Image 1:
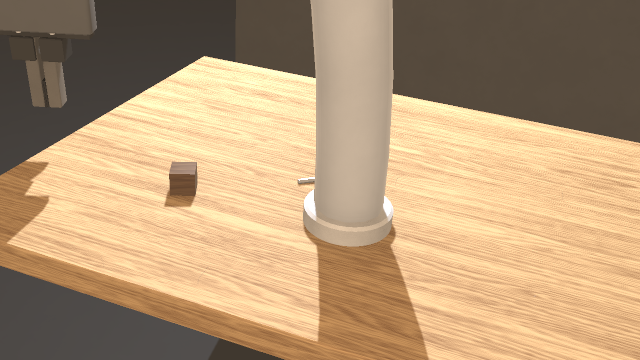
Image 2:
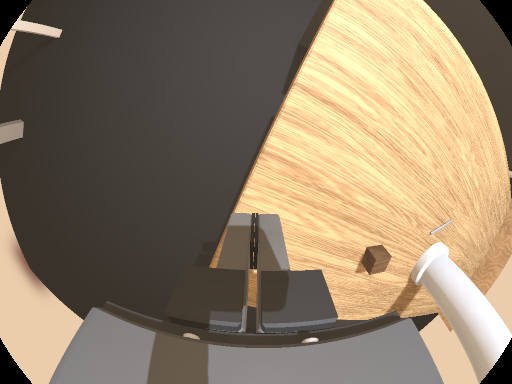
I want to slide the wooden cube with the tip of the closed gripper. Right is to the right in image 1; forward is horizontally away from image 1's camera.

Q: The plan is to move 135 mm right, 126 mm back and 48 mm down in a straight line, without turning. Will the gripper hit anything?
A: No.
